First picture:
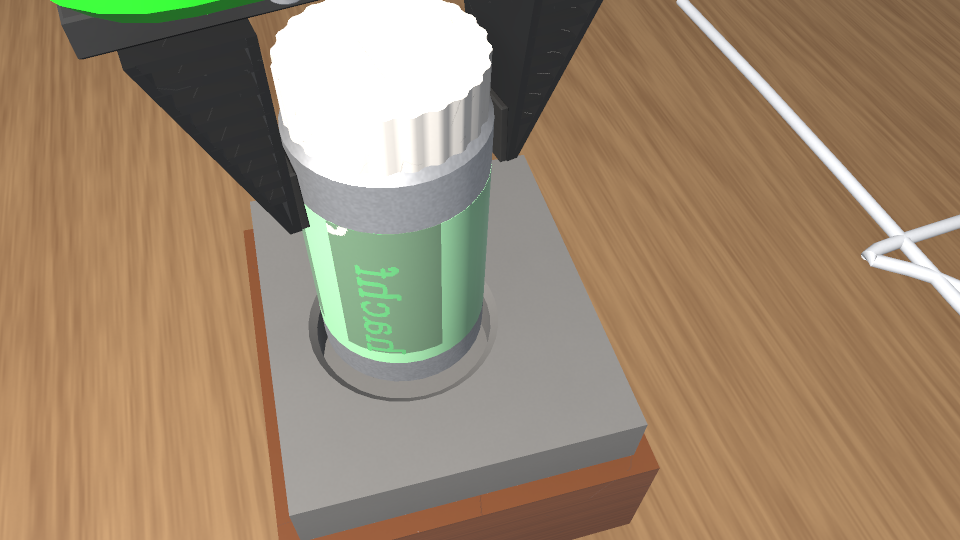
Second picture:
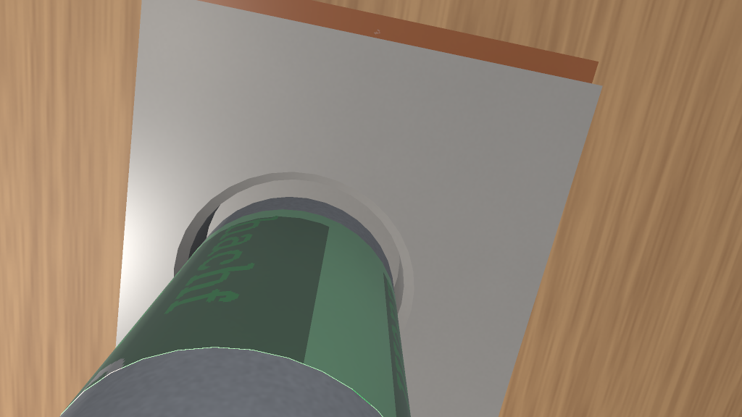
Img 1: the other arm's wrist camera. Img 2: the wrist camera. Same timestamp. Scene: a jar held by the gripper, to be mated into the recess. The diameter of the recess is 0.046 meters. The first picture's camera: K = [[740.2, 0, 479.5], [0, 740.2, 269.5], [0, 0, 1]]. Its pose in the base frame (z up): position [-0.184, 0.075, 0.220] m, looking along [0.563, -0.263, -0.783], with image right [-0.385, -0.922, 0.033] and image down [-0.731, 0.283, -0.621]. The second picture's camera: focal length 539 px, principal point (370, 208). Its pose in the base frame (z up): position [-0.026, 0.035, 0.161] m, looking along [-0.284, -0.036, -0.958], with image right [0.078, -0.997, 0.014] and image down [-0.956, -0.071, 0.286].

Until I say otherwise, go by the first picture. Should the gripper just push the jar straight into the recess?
Yes. It's lined up and straight, so slide it straight in.
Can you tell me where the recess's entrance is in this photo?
(404, 317)
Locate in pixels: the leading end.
(404, 317)
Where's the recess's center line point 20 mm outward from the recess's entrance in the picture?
(400, 270)
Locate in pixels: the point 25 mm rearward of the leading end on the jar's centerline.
(399, 257)
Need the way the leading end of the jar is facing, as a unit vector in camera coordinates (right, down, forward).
[-0.03, 0.62, 0.78]
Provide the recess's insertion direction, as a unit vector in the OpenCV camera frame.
[-0.03, 0.62, 0.78]
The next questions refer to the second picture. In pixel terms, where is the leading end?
(294, 289)
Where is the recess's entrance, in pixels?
(294, 288)
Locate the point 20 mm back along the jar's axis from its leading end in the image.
(280, 338)
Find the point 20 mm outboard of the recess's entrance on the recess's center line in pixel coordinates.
(280, 338)
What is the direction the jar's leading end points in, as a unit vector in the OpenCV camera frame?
[-0.01, -0.29, 0.96]
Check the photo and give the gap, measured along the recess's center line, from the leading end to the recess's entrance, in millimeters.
0 mm
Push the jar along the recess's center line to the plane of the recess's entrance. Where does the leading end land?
(294, 288)
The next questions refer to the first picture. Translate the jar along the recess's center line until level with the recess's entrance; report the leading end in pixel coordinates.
(404, 317)
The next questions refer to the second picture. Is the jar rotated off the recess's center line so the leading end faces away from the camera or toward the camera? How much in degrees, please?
0°
